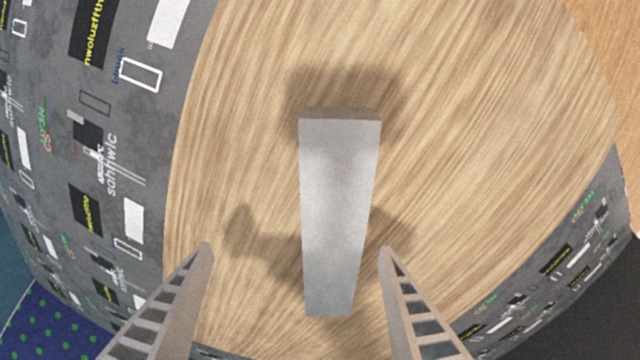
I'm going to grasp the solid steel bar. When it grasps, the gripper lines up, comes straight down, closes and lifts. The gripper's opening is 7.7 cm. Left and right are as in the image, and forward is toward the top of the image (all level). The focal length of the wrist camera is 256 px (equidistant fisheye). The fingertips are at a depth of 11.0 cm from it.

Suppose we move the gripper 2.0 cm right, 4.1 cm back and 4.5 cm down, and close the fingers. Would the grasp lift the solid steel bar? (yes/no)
yes
